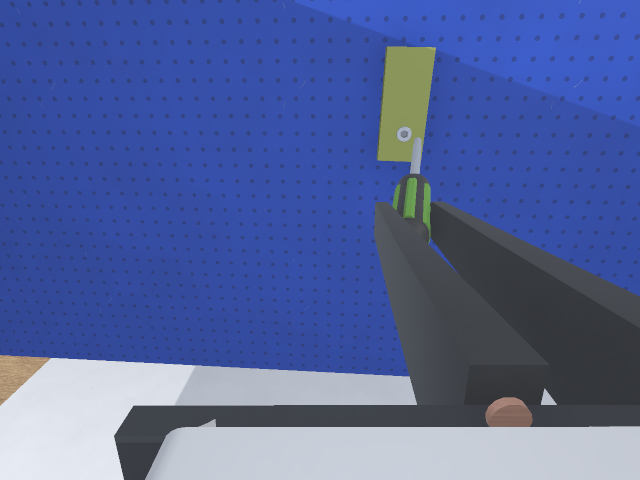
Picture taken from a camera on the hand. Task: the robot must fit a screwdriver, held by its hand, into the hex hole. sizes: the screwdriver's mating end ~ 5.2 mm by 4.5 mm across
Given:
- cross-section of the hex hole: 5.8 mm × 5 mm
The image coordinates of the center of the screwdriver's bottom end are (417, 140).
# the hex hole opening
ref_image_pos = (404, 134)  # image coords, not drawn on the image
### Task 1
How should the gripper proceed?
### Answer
Swing the screwdriver's rear end 9° right and 11° toward the top of the picture, pivoting on its leading end. Move the screwdriver 4.1 mm left and 0.9 mm toward the bottom of the picture. Then slide it straight in.

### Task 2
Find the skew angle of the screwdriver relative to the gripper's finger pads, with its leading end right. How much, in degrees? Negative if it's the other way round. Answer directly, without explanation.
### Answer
14

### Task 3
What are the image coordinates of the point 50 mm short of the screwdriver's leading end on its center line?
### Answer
(414, 172)

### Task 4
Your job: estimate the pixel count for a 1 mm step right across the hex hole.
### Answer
1.4

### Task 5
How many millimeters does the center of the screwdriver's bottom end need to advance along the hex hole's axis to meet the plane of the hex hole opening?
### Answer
Can't tell exactly when looking along the axis: roughly 32 to 63 mm. A look from the side would settle it.

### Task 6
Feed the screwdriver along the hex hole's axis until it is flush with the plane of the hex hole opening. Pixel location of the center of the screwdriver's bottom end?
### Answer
(409, 133)

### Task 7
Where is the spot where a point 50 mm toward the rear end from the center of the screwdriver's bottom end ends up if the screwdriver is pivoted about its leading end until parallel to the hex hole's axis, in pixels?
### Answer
(432, 155)
